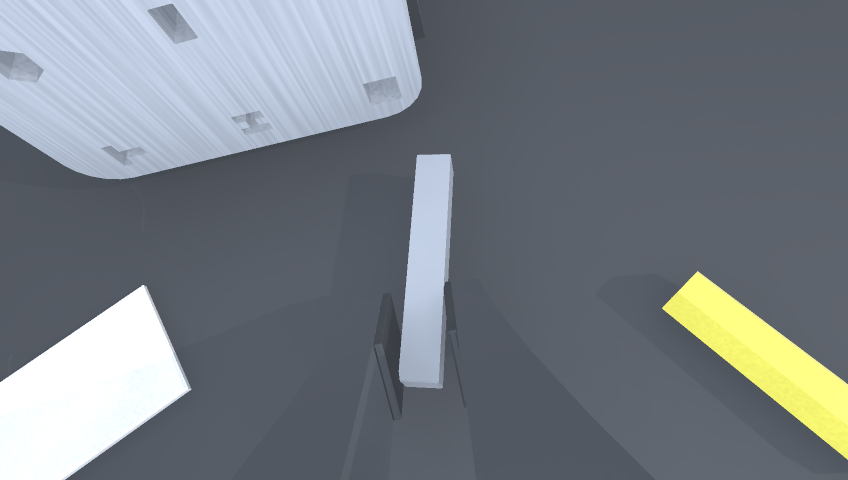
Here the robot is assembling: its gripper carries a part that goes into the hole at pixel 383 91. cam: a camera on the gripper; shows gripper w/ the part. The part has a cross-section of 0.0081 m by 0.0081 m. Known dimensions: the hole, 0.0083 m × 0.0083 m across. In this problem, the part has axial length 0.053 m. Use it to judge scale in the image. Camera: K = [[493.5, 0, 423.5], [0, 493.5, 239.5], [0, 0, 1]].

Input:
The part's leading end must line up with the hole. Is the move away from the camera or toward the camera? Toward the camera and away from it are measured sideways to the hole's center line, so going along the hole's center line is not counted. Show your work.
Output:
Leading end at x=435, y=162, hole at x=383, y=91
Gap along the axis ≈ 19.7 mm
Pushed straight in, it lands at x=423, y=100
Its miss has a component of 16.1 px away from the camera
Scale that way ≈ 2.65 px/mm
Offset = 16.1 / 2.65 = 6.1 mm
=> toward
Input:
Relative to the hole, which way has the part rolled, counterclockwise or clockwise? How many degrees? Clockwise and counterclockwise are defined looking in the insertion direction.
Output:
2° clockwise
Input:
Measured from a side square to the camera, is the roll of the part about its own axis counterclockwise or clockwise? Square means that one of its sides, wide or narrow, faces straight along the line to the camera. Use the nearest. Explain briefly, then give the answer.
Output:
Across its leading end, its midline runs from x=419, y=163 to x=452, y=162
Square to the camera, that would run from x=419, y=161 to x=452, y=164
So it's rolled about 9° counterclockwise
=> counterclockwise
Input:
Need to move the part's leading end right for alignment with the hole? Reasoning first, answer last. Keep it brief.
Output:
Leading end at x=435, y=162, hole at x=383, y=91
Gap along the axis ≈ 19.7 mm
Pushed straight in, it lands at x=423, y=100
Its miss has a component of 38.2 px right
Scale that way ≈ 3.88 px/mm
Offset = 38.2 / 3.88 = 9.8 mm
=> no
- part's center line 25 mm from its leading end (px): x=429, y=257
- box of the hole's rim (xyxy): [362, 76, 402, 105]
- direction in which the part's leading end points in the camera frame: [0.07, -0.91, 0.40]
